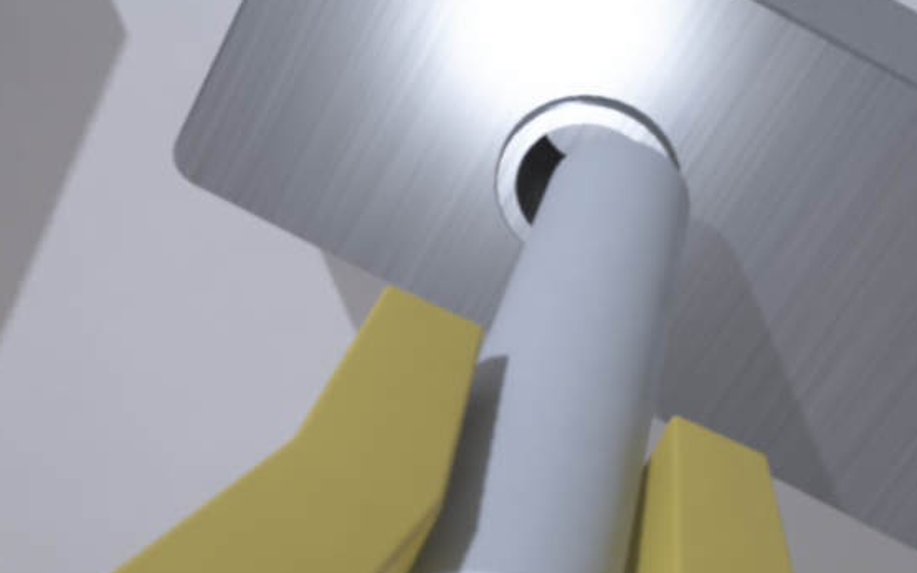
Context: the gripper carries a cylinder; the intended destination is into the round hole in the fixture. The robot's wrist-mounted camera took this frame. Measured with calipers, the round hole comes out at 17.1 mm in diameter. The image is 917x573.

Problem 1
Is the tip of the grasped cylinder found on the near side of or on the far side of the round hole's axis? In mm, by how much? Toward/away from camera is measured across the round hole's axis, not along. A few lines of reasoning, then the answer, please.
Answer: Tip at (619, 201), round hole at (586, 189)
Gap along the axis ≈ 6.9 mm
Pushed straight in, it lands at (623, 175)
Its miss has a component of 19.4 px to the near side
Scale that way ≈ 7.68 px/mm
Offset = 19.4 / 7.68 = 2.5 mm
Answer: 2.5 mm to the near side
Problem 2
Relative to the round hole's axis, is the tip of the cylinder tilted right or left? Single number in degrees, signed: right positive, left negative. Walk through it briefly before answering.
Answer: Tip at (619, 201)
50 mm back along its center line: (551, 434)
If it were straight, that would be at (580, 456)
The difference has a component of 32.0 px left
At about 11.77 px/mm, that's 32.0 / 11.77 = 2.7 mm
Its back end leans asin(2.7 / 50) = 3° that way, so its tip points right
Answer: 3
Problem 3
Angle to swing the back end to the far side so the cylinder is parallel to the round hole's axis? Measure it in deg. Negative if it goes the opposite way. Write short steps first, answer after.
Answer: If it were straight, the cylinder would be seen about 26° from end-on
It's seen about 24° from end-on
Its back end leans 26 - 24 = 2° to the near side, so its tip points to the far side
Answer: 2
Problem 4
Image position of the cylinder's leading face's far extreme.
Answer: (609, 257)
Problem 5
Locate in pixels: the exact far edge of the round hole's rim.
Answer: (575, 251)
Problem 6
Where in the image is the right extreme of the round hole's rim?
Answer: (657, 201)
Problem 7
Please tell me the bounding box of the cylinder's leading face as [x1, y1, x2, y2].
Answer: [557, 143, 681, 258]
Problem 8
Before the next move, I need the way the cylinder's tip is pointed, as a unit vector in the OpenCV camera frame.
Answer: [0.13, -0.34, 0.93]
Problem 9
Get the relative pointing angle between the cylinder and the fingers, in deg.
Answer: 6
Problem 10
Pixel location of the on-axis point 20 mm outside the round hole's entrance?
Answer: (570, 269)
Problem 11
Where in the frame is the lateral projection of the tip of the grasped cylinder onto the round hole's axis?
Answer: (581, 214)
